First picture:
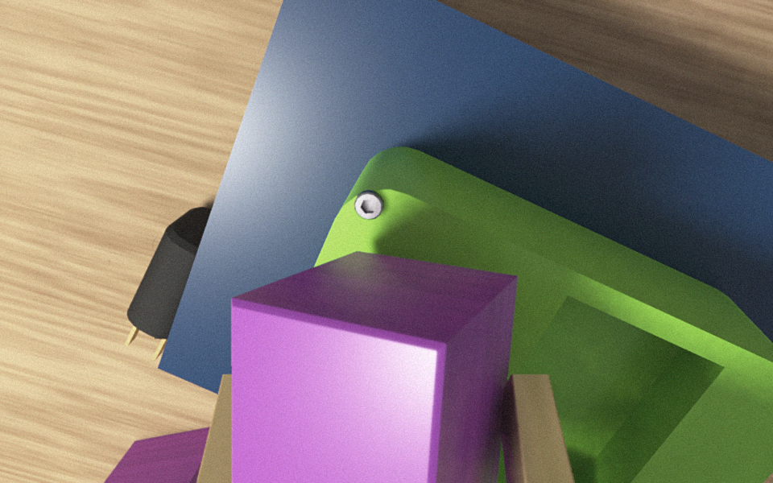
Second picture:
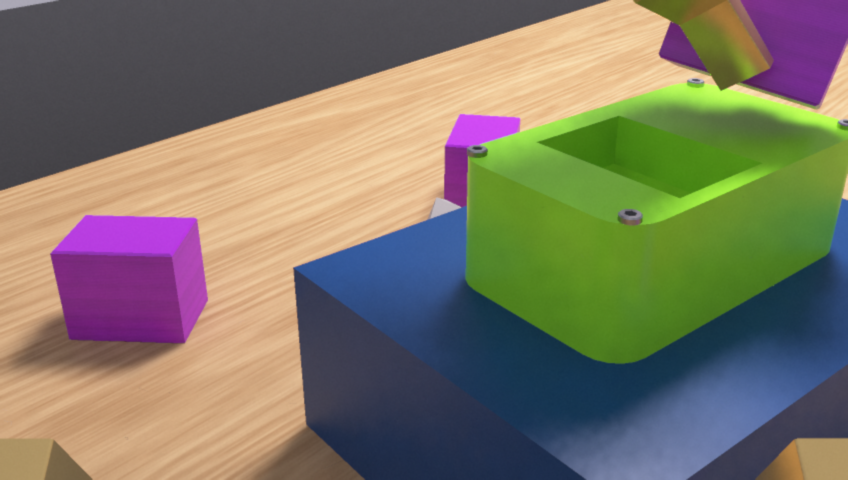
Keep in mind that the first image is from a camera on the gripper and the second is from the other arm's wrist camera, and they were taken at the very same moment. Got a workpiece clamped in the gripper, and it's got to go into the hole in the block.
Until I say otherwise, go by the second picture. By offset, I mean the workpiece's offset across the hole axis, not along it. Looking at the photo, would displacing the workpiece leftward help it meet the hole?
Yes

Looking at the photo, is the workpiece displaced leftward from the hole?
No

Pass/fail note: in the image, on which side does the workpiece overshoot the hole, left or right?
Right

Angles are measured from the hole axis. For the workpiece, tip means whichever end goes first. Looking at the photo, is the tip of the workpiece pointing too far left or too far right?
It's pointing too far left.

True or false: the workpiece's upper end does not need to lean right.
true

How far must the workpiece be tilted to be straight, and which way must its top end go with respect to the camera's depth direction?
17 degrees, top end toward the camera

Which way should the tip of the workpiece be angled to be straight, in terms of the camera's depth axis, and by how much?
Away from the camera, 17°

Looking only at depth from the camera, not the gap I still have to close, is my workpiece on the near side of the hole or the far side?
It's on the far side.
